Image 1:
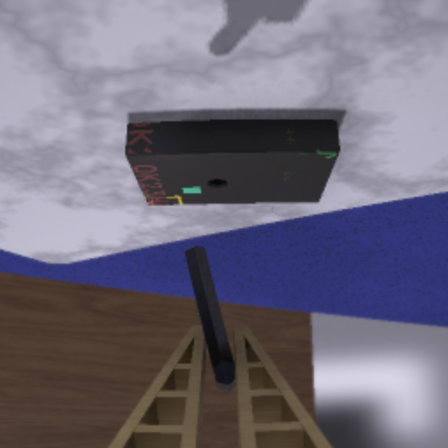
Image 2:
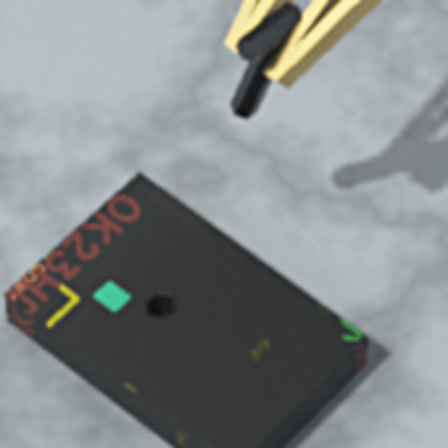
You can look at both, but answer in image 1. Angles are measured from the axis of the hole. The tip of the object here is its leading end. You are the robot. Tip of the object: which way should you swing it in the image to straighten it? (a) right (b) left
a
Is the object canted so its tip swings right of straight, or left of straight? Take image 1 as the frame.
Left
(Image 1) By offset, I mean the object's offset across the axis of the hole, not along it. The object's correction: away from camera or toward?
Away from the camera.
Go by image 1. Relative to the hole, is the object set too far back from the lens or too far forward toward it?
Too far forward toward the lens, 28 mm.
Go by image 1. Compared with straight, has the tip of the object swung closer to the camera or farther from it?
farther
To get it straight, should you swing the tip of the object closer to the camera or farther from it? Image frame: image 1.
closer
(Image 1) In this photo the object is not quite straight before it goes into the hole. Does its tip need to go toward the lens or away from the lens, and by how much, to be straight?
Toward the lens, 7°
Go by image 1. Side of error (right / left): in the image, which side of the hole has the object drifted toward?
Left
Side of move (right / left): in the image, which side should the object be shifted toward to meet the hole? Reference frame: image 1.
Right
